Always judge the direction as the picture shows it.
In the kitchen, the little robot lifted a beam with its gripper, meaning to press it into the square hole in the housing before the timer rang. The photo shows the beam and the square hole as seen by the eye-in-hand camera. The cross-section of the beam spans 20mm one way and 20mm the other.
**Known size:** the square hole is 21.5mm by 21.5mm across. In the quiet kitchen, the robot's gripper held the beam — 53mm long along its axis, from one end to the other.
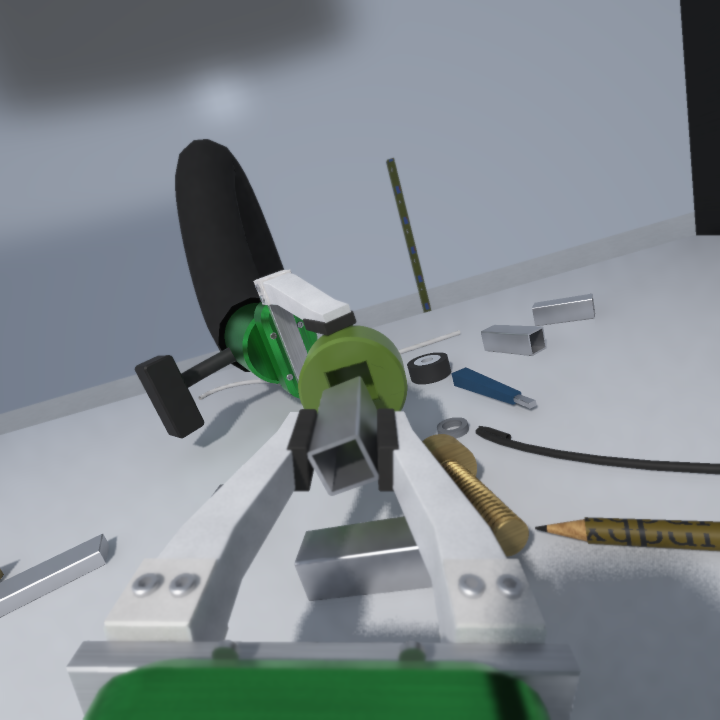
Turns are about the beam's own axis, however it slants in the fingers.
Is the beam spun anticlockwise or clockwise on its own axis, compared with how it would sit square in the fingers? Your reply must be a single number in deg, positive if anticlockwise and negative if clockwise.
+23
